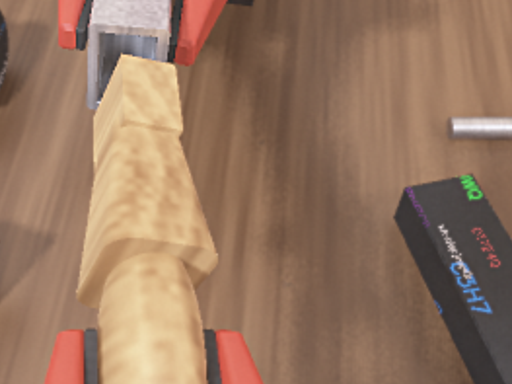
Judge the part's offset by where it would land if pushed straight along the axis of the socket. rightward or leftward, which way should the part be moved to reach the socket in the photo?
leftward
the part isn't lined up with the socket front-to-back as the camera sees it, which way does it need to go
forward, toward the camera
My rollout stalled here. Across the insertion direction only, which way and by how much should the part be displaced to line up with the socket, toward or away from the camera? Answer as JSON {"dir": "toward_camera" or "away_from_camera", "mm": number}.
{"dir": "toward_camera", "mm": 1}
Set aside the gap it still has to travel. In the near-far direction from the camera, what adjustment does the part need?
Move it nearer the camera.
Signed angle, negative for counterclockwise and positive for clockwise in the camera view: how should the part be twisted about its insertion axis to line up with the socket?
-15.0°
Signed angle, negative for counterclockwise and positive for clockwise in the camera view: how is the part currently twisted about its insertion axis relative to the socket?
15.0°
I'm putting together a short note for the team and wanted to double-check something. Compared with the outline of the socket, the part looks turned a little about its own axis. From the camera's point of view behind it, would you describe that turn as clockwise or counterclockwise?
Clockwise
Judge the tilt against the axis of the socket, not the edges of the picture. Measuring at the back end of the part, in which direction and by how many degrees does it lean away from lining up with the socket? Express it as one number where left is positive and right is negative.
-6.5°
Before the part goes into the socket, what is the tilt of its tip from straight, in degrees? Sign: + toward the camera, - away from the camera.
+2.0°
